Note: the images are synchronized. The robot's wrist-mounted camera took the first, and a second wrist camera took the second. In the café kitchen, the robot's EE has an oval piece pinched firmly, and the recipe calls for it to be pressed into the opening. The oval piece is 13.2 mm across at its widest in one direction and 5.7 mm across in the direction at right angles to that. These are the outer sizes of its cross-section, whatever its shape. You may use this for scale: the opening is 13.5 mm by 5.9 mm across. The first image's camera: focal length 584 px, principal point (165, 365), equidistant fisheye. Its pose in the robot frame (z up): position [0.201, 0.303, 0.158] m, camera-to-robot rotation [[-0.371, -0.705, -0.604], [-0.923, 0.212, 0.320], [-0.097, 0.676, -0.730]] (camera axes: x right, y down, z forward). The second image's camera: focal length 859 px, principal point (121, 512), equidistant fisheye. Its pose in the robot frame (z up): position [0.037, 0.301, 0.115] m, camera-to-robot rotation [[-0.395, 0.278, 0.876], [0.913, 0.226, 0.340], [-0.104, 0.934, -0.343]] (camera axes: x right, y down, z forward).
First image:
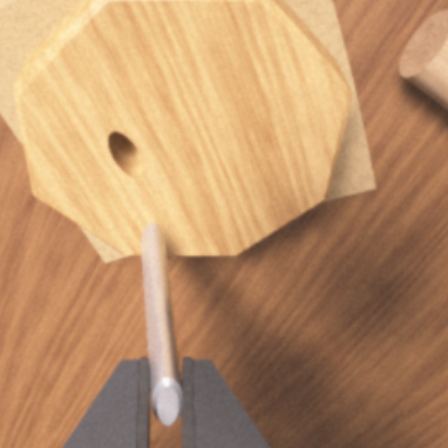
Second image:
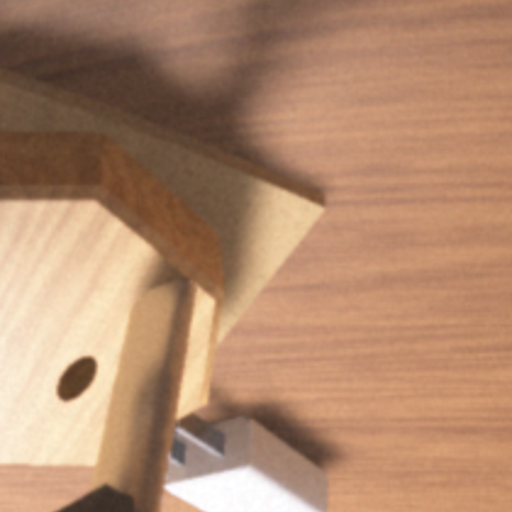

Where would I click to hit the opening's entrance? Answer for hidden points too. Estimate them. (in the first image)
(126, 155)

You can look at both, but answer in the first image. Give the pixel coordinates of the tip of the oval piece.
(153, 243)

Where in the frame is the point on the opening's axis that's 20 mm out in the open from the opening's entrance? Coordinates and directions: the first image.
(120, 216)

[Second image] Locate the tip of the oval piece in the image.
(163, 297)

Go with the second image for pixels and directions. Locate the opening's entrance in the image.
(76, 379)

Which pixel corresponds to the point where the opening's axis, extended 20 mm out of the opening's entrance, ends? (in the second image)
(71, 472)

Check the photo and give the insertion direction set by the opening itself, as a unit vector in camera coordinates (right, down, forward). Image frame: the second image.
[0.01, -0.84, 0.54]

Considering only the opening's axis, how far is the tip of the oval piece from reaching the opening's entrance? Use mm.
1 mm

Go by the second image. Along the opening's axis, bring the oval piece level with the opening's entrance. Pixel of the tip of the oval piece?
(163, 292)

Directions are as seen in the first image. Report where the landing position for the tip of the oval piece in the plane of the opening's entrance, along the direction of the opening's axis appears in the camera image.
(153, 240)

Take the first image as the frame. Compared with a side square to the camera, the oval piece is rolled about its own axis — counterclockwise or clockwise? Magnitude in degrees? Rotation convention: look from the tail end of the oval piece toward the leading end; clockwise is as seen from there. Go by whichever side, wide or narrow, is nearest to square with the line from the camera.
Clockwise, 3°

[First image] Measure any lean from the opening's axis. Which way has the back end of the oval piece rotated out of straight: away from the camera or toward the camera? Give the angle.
Toward the camera, 9°

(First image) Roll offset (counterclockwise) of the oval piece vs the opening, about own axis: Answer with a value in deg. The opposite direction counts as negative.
-23

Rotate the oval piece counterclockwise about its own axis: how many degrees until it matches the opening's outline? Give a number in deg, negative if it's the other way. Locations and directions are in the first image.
23

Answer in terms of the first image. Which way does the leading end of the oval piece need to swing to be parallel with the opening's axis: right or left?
Right

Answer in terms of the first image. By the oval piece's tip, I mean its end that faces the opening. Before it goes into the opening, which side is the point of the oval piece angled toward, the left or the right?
It's angled toward the left.

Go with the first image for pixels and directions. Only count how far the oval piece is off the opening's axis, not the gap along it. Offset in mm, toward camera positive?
-24 mm
